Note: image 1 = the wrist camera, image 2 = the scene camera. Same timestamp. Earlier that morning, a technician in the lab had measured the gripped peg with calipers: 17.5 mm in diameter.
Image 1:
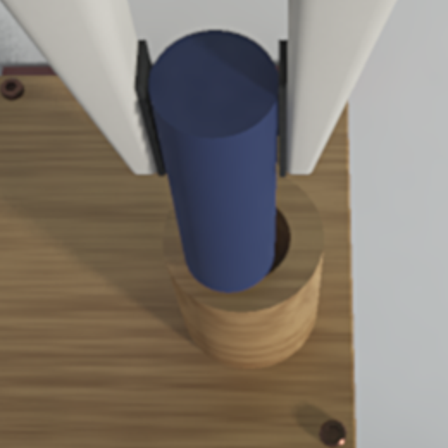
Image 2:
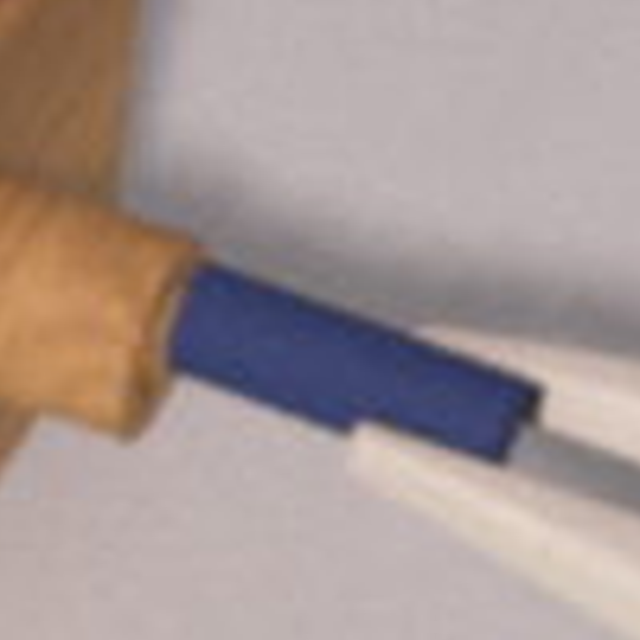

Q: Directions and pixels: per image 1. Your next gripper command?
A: Shift the gripped peg 3.1 mm to the right and 4.0 mm away from the viewer. Then push it straight in.
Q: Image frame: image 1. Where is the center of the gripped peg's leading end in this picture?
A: [229, 251]
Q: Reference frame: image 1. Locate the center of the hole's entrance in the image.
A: [243, 237]
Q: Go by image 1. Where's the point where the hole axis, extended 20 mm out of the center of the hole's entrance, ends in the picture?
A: [237, 184]
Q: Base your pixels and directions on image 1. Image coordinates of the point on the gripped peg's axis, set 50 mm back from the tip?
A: [214, 86]
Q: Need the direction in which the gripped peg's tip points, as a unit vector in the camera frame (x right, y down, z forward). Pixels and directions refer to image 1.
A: [-0.01, 0.33, 0.95]
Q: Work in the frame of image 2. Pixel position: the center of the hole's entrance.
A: [164, 342]
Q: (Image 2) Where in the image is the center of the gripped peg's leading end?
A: [189, 316]
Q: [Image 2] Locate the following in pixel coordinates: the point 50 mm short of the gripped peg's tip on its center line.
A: [502, 432]
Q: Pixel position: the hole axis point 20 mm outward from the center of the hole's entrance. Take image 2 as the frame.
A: [288, 386]
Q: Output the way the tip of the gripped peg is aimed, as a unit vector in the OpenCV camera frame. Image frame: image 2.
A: [-0.91, -0.35, 0.24]
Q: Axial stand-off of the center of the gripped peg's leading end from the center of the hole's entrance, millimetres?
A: 2.6 mm
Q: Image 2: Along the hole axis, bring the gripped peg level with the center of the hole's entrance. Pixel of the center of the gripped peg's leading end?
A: [173, 310]
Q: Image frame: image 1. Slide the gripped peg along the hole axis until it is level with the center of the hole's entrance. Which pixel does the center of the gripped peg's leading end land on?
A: [229, 257]
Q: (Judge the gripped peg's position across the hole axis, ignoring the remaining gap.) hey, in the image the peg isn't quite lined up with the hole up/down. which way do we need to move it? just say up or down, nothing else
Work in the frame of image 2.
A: down
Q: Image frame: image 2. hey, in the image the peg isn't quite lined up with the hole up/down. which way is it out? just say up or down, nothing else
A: up
